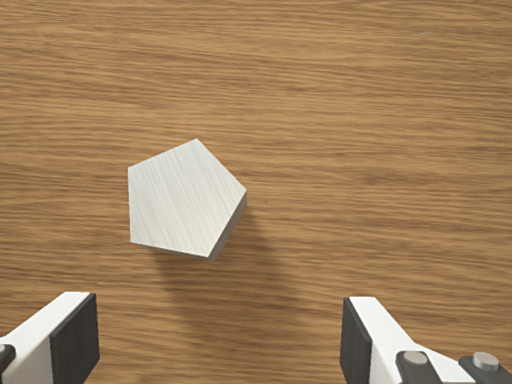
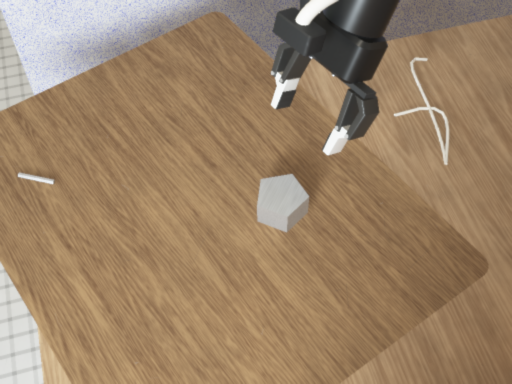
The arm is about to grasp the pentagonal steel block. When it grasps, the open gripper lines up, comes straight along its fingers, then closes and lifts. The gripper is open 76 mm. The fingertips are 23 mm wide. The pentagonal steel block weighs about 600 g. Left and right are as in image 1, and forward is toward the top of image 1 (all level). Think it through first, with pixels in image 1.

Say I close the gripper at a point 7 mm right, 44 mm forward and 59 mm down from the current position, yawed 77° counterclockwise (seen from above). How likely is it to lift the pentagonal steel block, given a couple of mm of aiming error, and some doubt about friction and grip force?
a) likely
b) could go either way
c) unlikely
Open fingertips: (225, 300) and (264, 154)
Their height above the table: 25 mm
Way in: clear.
The fingers overlap it by 5 mm from their tips.
They only catch its edge, so the first finger pushes it aside.
Answer: c
